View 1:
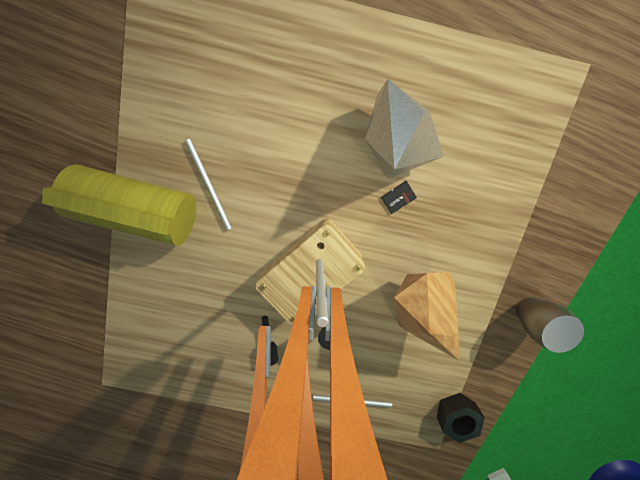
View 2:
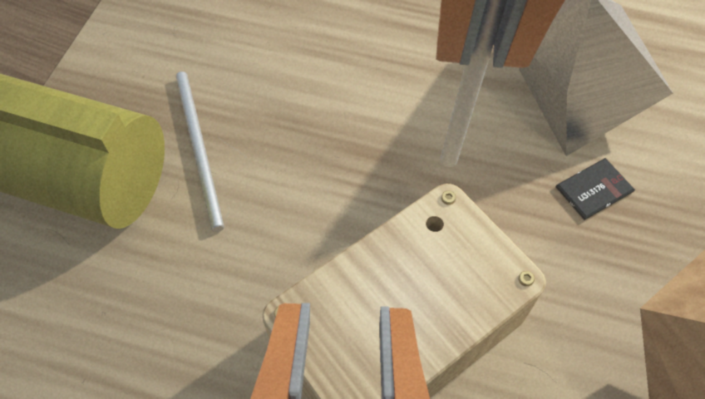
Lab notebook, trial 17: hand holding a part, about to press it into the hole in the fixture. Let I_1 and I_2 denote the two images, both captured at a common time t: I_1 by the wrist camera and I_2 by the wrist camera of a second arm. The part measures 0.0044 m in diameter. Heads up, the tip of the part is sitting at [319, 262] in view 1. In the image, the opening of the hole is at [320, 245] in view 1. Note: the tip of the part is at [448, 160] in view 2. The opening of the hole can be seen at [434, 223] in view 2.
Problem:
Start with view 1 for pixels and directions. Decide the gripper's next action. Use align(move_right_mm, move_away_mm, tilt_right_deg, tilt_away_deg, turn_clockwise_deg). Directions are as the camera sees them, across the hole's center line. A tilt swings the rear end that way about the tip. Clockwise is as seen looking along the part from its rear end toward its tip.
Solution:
align(0.0, -0.3, -2, 0, 0)
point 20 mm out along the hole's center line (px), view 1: [320, 254]
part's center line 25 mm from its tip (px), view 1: [320, 278]
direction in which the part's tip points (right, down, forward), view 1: [-0.03, -0.24, 0.97]
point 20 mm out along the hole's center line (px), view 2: [442, 189]
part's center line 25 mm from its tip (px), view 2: [466, 97]
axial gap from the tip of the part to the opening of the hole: 34.3 mm
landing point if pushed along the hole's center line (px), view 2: [434, 224]
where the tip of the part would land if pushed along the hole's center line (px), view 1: [320, 246]
